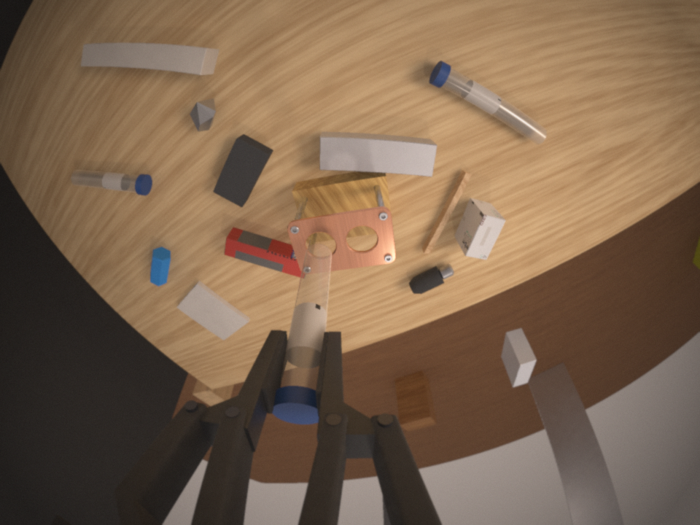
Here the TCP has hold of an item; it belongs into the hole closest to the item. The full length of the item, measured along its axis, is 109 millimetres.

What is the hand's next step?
It's lined up and straight, so push it straight in.
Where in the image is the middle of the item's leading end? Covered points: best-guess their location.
[318, 254]
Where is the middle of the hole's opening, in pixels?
[320, 246]
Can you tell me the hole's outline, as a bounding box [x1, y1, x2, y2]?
[305, 232, 335, 258]
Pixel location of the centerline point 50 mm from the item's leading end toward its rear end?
[310, 308]
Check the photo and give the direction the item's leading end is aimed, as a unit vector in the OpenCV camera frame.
[0.00, -0.59, 0.81]
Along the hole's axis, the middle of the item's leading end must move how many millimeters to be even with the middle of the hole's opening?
10 mm
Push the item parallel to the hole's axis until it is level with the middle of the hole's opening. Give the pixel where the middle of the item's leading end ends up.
[320, 245]
